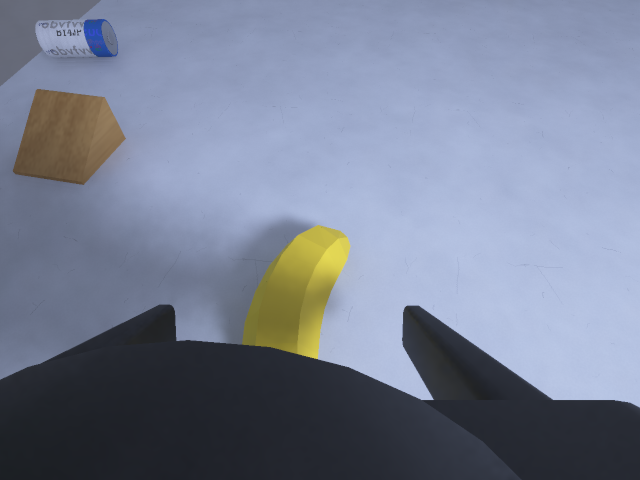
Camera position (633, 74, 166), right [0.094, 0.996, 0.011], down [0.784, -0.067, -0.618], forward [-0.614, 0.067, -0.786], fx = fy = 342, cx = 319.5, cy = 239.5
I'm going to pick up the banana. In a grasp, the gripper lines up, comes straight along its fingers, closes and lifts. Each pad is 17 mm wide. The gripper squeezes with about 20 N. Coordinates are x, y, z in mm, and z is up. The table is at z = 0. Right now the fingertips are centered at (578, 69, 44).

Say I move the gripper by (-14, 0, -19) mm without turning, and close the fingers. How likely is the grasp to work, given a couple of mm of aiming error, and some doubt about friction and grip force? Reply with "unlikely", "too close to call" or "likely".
too close to call

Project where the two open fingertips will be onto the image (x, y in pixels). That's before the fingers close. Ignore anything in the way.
(194, 313) and (387, 313)

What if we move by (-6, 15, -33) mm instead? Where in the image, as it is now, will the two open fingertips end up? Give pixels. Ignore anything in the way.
(234, 341) and (417, 341)

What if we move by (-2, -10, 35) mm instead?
(105, 272) and (392, 273)

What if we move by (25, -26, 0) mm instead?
(81, 403) and (343, 403)
